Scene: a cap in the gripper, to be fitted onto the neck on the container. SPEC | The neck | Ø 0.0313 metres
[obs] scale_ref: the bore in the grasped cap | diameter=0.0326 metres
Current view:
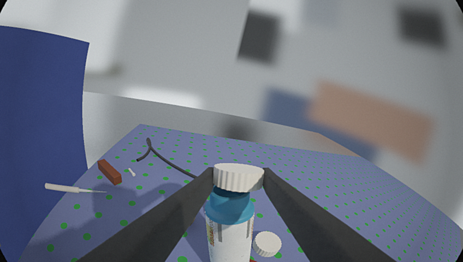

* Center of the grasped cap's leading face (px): [237, 183]
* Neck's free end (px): [229, 189]
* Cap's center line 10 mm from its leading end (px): [238, 170]
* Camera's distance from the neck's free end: 12.7 cm
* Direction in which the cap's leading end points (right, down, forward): [-0.10, 0.99, -0.04]
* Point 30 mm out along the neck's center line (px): [229, 152]
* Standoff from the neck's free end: 6.4 mm
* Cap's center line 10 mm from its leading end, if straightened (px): [237, 171]
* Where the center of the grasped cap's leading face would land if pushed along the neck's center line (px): [237, 191]
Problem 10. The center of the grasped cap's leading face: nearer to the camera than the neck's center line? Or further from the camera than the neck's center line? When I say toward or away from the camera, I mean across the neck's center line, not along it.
Nearer
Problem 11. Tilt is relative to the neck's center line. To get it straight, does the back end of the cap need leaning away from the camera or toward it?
Toward the camera
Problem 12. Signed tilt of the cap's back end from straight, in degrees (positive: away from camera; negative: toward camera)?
+10°
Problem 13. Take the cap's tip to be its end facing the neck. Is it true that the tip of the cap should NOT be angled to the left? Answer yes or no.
yes
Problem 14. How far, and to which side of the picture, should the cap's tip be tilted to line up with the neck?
5° to the right
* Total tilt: 11 deg
